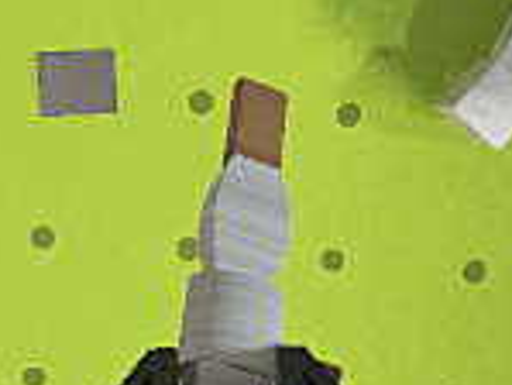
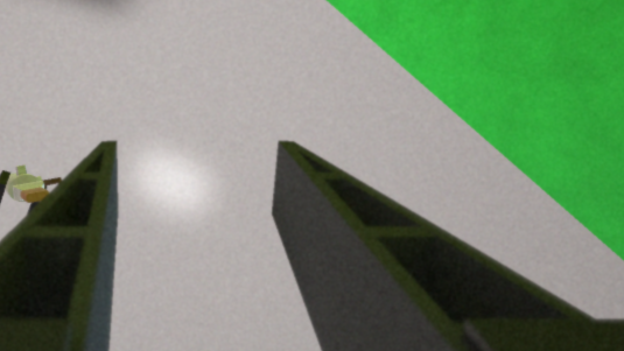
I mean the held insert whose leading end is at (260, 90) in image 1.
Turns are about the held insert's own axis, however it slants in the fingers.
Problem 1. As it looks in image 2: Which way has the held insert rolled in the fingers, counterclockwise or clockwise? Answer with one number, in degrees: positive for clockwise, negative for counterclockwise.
-26
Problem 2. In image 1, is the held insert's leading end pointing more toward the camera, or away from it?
Away
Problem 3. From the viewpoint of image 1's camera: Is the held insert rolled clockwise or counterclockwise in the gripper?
Clockwise
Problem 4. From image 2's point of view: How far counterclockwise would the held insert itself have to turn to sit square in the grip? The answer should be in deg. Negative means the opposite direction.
-26
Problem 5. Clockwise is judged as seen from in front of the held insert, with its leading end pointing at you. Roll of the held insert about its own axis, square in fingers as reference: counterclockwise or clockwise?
Counterclockwise
